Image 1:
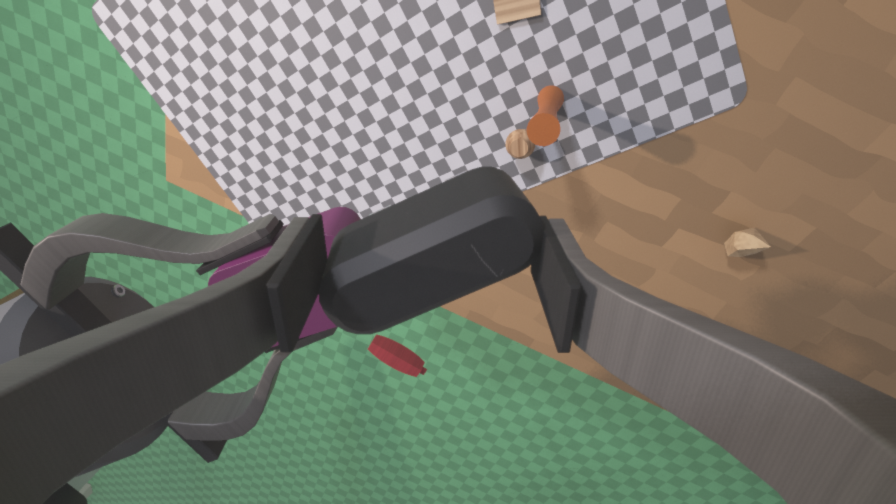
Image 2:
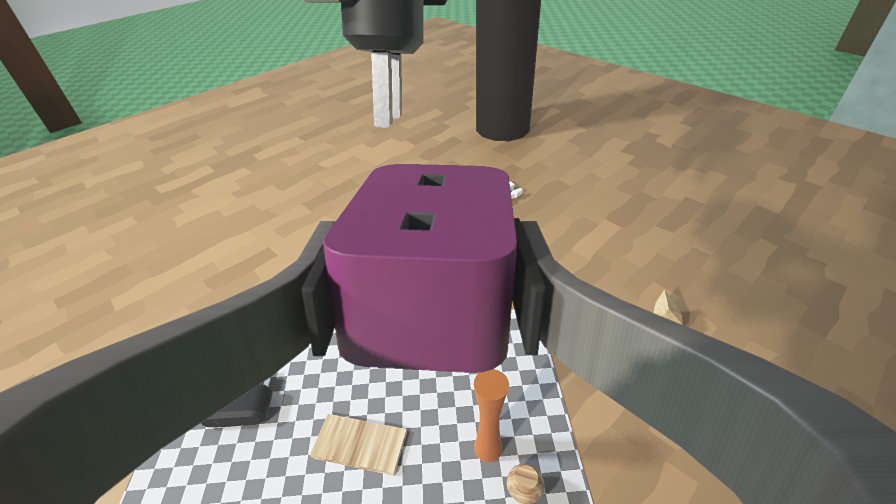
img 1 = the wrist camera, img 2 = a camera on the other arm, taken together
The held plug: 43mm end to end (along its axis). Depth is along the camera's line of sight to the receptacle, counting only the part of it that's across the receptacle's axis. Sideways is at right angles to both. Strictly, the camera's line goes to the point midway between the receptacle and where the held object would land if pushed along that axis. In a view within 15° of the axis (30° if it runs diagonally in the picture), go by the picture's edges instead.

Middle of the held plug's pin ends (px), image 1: [420, 198]
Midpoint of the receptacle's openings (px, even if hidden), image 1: [294, 291]
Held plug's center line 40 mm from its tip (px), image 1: [431, 269]
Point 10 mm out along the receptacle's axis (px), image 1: [284, 310]
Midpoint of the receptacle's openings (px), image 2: [426, 197]
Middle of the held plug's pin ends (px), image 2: [389, 121]
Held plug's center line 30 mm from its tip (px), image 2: [386, 2]
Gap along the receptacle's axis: 0.43 cm
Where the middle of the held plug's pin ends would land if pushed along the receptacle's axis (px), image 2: [390, 136]
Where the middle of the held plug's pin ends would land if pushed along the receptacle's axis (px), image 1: [421, 192]
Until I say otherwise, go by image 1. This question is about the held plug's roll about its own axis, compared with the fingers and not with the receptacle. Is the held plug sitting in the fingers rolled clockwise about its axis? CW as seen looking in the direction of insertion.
No
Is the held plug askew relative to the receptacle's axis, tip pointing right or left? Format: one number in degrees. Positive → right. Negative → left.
-5
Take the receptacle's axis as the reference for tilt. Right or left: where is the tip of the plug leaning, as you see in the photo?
left
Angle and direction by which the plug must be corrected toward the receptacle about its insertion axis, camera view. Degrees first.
3° clockwise
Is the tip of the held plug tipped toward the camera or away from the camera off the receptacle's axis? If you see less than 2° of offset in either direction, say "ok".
Away
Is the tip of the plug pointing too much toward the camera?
No
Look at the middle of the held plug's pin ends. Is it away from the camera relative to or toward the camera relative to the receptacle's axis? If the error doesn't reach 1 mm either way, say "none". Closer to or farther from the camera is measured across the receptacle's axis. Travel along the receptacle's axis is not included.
Toward
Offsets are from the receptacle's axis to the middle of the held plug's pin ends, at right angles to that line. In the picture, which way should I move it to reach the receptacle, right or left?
left
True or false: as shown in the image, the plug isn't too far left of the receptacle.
True
